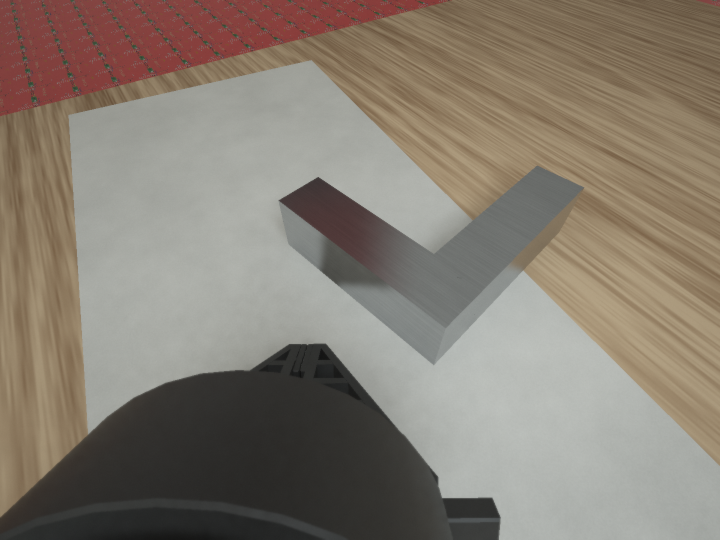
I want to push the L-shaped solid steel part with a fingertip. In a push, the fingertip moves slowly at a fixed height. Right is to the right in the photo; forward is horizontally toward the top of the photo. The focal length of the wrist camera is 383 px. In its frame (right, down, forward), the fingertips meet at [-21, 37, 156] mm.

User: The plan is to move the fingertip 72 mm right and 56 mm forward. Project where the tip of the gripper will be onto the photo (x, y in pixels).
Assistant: [462, 254]

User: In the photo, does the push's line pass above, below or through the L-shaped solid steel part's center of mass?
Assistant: Below it

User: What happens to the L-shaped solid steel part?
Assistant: It slides, and turns counterclockwise by about 20° (seen from above).

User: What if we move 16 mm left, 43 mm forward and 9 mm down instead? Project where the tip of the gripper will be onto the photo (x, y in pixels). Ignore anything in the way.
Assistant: [284, 287]

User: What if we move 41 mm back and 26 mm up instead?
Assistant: [285, 451]

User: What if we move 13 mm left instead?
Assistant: [277, 359]

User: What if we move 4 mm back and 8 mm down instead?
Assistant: [309, 378]
